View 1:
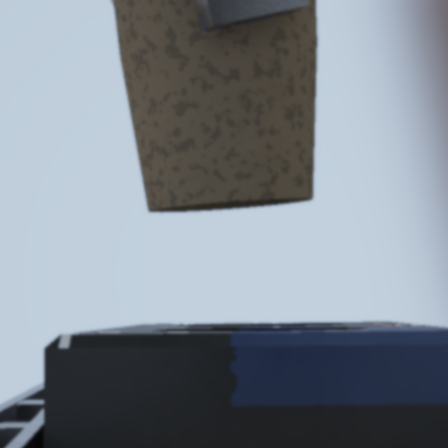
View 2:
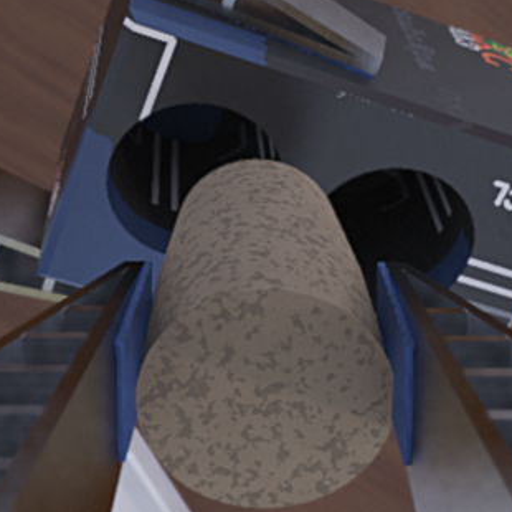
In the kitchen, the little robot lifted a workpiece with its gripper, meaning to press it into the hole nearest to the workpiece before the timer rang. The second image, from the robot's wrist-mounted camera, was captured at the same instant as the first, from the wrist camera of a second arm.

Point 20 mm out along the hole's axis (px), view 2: (196, 250)
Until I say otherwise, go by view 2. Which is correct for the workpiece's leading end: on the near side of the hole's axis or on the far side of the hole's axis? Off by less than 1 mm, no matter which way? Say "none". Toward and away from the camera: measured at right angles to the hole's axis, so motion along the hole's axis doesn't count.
none
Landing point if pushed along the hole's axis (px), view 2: (249, 177)
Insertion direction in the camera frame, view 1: [0.01, 1.00, -0.03]
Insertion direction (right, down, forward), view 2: [-0.03, -0.48, 0.88]
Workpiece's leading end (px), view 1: (231, 205)
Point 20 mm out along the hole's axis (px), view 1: (259, 176)
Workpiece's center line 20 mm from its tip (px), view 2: (260, 301)
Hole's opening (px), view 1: (260, 329)
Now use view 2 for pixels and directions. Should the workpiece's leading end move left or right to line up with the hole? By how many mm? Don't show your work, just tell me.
Left, 8.7 mm
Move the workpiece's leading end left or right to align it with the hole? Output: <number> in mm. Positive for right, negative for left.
-8.7
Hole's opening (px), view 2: (195, 183)
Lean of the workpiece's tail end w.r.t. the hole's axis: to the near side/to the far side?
Near side
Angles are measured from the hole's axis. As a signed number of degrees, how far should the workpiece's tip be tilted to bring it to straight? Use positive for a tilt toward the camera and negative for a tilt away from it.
+5°
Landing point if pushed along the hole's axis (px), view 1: (232, 328)
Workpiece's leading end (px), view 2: (256, 232)
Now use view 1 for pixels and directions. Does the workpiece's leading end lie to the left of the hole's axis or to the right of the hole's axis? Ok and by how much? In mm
Left, 3.8 mm
